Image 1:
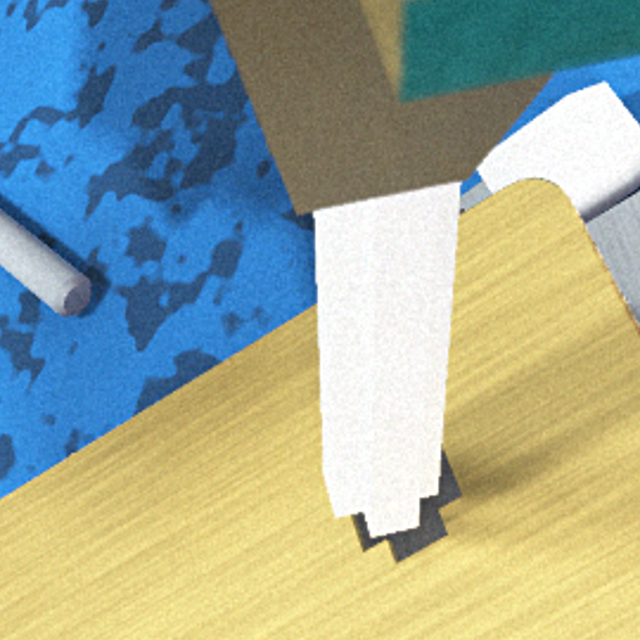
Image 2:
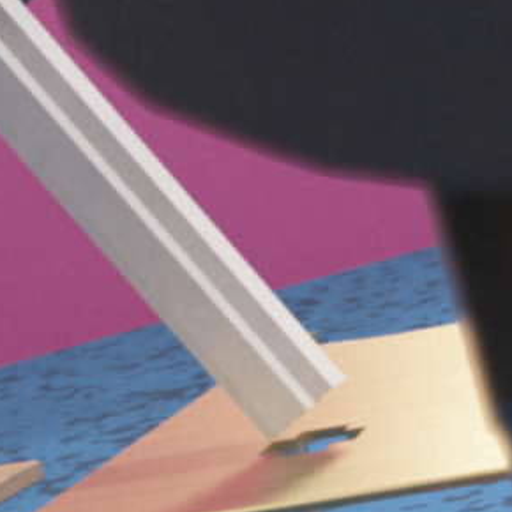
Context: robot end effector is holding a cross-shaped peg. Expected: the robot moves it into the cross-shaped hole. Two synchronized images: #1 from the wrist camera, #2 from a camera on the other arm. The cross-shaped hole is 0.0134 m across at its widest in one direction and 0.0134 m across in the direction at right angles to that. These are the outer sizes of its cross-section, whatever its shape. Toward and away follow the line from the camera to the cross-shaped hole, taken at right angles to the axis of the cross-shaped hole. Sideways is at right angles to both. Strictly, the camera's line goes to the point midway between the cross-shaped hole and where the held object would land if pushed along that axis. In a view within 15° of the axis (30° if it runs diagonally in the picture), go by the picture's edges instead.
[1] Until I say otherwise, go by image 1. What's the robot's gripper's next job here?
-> Swing the cross-shaped peg's tail end 24° down in the image and 18° away from the camera, pivoting on its tip. Turn it 3° counterclockwise, as seen from its tail end. Move the cross-shaped peg 0.6 mm towards the camera. Then guide it straight in.
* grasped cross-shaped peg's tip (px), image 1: (380, 484)
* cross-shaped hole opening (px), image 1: (402, 497)
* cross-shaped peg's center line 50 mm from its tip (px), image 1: (385, 206)
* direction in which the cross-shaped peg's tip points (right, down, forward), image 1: [0.03, 0.68, 0.73]
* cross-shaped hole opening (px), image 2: (312, 440)
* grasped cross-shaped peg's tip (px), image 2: (307, 410)
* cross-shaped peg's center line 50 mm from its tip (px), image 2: (47, 110)
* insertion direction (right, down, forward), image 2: [0.19, 0.95, 0.24]
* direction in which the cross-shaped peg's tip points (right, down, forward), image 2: [0.64, 0.76, 0.11]
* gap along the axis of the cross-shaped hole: 4.2 mm
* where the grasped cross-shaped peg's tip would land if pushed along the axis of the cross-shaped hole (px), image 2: (315, 441)
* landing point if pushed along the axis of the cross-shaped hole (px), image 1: (397, 496)

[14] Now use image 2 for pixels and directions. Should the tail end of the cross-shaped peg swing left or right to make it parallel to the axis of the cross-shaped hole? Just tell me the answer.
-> right

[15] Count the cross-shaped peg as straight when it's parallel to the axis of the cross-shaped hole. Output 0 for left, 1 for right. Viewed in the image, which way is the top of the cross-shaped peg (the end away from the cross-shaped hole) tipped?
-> 0
